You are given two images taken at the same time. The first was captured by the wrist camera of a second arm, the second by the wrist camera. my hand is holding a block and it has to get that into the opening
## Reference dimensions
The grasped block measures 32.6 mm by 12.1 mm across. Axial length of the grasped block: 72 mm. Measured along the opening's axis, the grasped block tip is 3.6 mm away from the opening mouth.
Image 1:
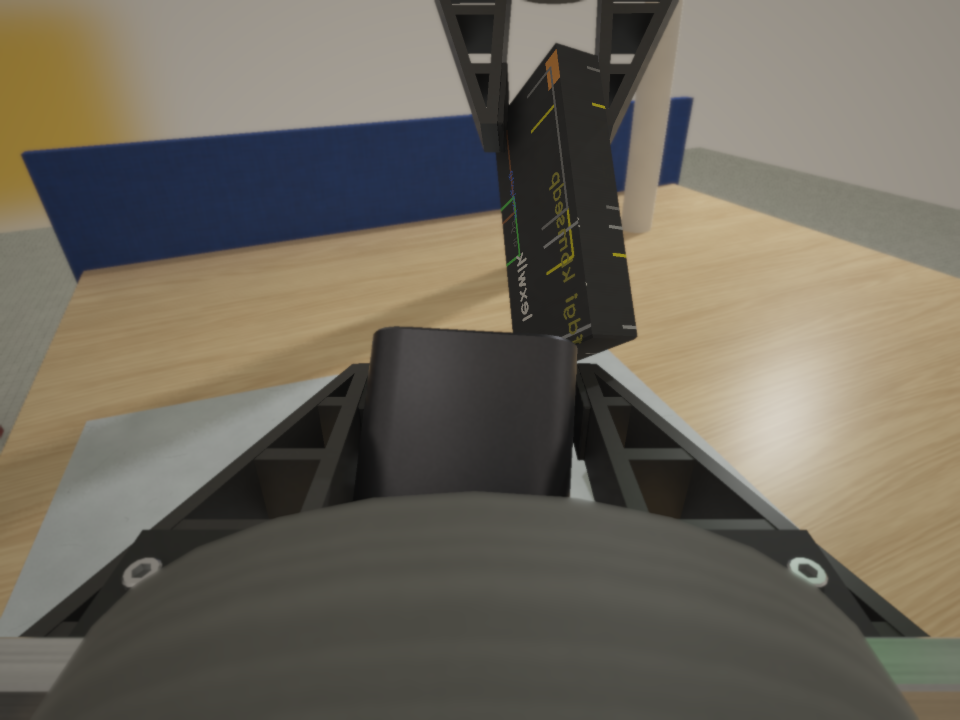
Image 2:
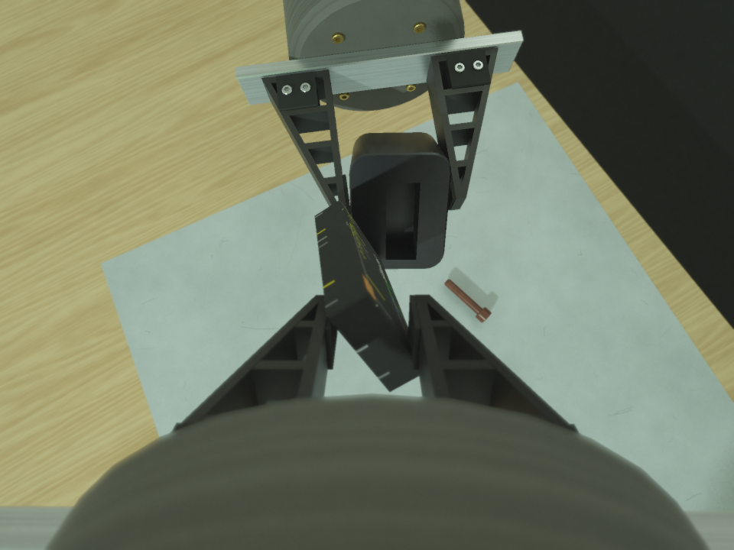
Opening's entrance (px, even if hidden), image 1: (476, 360)
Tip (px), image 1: (571, 355)
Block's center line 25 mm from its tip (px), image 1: (560, 257)
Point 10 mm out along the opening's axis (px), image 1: (480, 319)
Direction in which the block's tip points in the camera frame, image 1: [0.08, 0.98, -0.20]
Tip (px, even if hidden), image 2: (349, 238)
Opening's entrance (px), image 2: (402, 223)
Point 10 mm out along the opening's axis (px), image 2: (403, 232)
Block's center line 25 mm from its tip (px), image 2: (356, 266)
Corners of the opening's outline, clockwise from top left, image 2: (386, 183), (420, 183), (416, 259), (385, 259)
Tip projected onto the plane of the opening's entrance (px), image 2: (349, 234)
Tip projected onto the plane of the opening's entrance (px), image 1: (570, 370)
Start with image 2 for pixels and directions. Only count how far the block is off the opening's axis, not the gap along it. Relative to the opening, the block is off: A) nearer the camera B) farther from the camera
B
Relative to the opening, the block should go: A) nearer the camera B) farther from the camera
A
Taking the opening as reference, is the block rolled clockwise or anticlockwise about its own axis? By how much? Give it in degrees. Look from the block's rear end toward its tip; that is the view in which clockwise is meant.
30° anticlockwise
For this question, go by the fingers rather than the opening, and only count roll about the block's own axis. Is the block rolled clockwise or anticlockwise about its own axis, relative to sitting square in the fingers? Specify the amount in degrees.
30° anticlockwise
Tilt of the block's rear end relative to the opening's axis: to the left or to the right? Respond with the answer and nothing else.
Right
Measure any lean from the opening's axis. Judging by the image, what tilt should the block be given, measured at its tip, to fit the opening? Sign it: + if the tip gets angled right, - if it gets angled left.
9°
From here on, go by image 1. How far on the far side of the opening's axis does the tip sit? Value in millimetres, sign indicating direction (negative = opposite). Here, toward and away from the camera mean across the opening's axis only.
4.6
